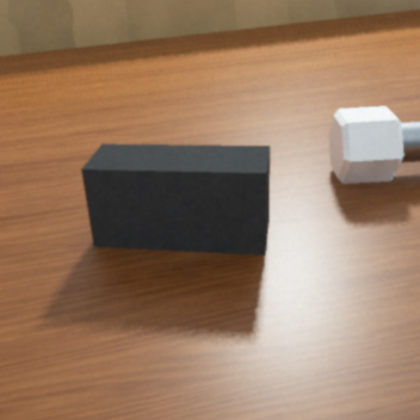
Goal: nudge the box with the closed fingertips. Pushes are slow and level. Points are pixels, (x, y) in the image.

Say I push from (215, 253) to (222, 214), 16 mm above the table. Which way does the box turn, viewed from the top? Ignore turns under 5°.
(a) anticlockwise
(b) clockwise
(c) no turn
a

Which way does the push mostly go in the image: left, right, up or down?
up
